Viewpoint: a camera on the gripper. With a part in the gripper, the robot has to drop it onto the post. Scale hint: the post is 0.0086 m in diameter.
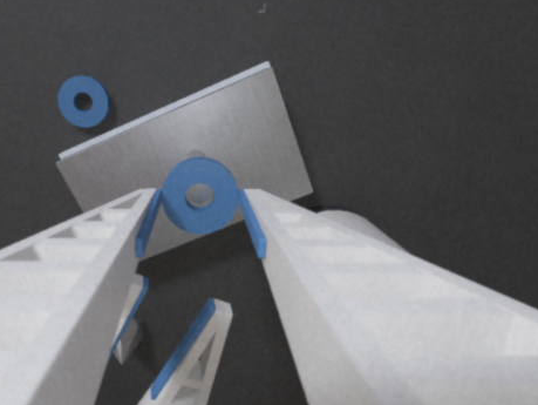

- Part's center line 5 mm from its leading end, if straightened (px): [200, 198]
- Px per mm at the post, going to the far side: 2.9
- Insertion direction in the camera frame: [-0.02, -0.32, 0.95]
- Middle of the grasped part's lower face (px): [199, 193]
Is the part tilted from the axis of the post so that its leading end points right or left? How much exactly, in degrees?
Right, 1°
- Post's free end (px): [199, 191]
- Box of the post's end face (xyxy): [186, 178, 212, 203]
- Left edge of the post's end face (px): [186, 192]
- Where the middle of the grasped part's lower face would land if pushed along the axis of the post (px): [199, 190]
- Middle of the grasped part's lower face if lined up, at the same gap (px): [199, 193]
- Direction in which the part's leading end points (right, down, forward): [0.01, -0.29, 0.96]
